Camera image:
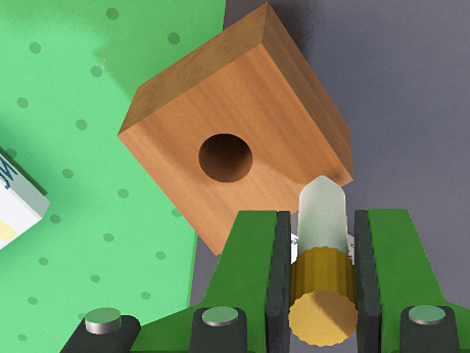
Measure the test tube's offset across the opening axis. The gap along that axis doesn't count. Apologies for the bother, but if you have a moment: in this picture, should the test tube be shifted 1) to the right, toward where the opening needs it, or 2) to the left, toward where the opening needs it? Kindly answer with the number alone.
2
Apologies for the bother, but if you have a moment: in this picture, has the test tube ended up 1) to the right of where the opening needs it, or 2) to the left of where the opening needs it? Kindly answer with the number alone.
1
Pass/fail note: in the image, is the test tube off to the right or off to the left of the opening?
Off to the right
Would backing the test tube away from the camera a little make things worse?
Yes
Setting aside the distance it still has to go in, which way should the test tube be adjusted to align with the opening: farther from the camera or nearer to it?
Nearer
